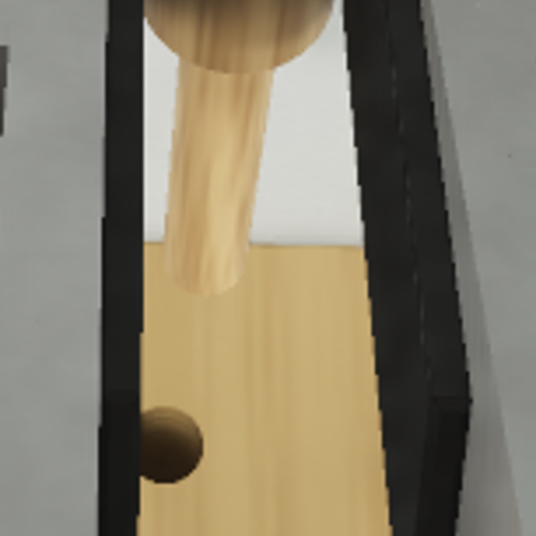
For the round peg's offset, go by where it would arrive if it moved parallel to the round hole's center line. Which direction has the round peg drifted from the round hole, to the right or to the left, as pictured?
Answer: It has drifted to the right.
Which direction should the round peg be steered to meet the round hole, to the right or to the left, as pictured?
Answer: It should be steered to the left.
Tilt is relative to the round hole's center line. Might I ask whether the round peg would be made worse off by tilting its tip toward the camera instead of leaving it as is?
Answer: Yes
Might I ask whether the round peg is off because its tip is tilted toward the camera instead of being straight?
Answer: Yes
